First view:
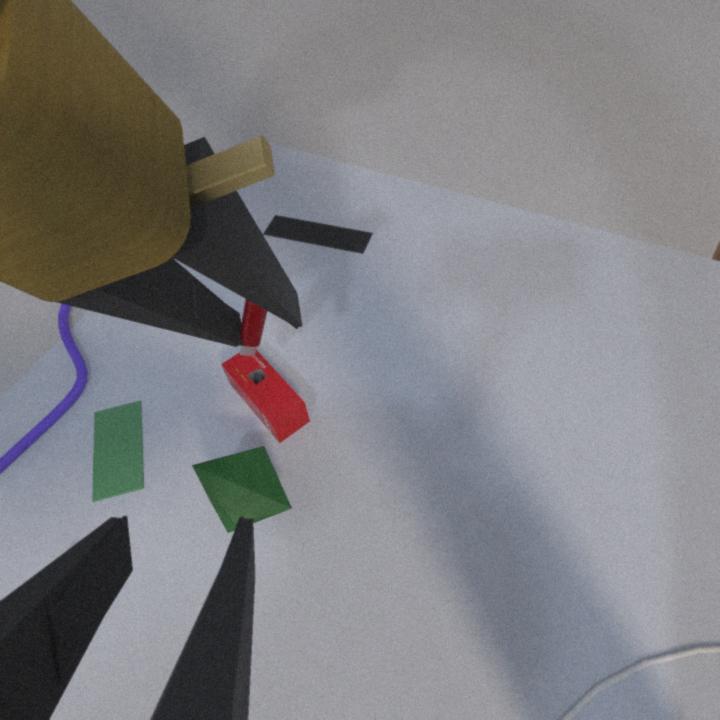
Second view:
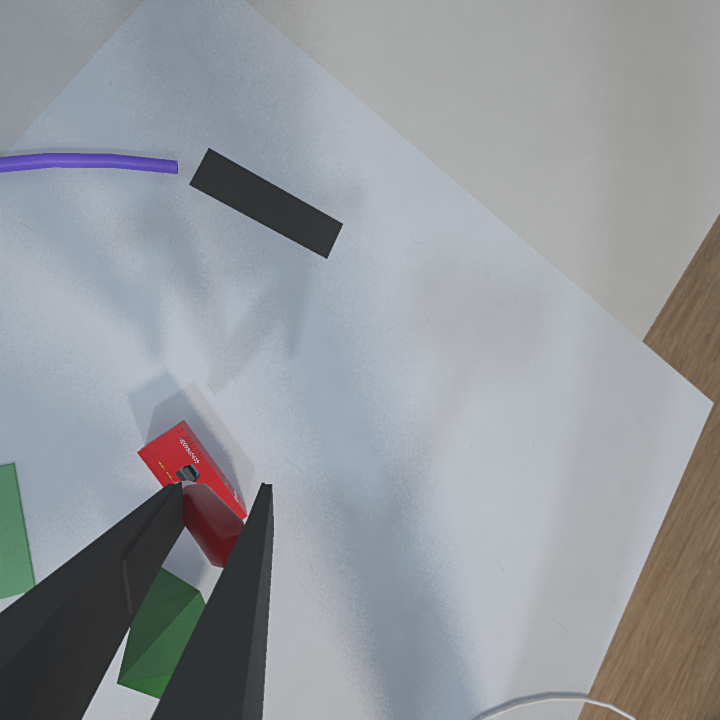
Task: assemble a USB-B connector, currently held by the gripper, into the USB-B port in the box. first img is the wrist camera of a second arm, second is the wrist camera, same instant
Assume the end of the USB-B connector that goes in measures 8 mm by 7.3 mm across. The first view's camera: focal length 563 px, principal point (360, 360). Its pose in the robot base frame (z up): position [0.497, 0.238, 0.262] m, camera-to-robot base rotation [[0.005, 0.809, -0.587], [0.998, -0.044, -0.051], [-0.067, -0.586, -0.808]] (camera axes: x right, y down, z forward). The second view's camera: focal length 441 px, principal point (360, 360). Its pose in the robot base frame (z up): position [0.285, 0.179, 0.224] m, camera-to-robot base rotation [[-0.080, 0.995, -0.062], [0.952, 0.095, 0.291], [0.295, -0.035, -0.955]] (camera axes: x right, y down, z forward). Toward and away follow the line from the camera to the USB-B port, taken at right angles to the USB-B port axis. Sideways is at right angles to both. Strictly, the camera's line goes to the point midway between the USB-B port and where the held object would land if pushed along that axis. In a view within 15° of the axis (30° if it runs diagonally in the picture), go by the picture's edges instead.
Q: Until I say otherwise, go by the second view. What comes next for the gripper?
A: Swing the USB-B connector's back end 18° to the left and 6° toward the top of the picture, pivoting on its tip. Turn it 36° anticlockwise, as seen from its back end. Move the USB-B connector 0.5 mm to the left and 0.7 mm toward the top of the picture. Then guide it straight in.
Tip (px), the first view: (247, 348)
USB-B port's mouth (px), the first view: (257, 376)
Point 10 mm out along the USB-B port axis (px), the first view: (253, 365)
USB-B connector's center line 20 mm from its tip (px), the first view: (252, 326)
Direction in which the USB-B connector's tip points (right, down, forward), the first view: [-0.26, 0.50, 0.82]
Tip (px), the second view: (185, 490)
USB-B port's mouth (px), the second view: (188, 475)
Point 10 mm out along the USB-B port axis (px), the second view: (186, 480)
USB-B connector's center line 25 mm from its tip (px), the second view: (204, 514)
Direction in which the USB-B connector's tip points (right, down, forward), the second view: [-0.58, -0.08, 0.81]
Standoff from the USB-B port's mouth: 24.8 mm
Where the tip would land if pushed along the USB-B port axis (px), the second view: (189, 476)
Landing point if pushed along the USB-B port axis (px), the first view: (258, 377)

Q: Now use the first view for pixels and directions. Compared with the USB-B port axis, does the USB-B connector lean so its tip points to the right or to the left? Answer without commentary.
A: Left

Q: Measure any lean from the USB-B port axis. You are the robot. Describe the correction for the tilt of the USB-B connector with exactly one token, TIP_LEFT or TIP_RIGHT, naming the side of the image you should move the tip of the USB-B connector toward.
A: TIP_RIGHT

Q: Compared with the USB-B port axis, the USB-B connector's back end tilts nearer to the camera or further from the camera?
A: Nearer

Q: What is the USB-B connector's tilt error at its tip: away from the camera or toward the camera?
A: The tip is off by 12° away from the camera.
